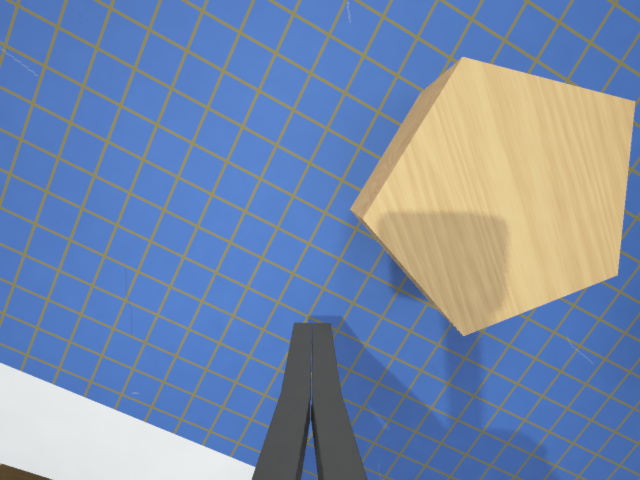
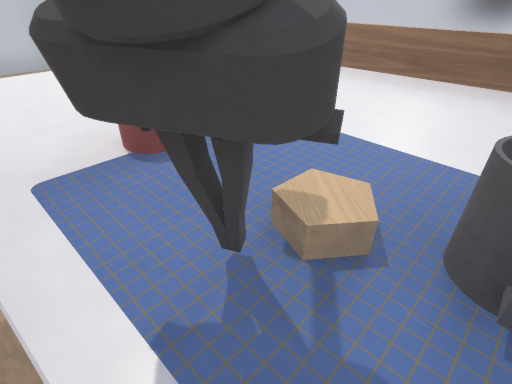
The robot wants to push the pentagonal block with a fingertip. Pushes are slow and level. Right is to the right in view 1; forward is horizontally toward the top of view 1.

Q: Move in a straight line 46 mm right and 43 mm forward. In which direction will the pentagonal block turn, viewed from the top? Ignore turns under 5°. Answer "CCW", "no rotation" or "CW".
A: no rotation

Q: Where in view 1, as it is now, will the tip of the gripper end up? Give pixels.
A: [432, 231]
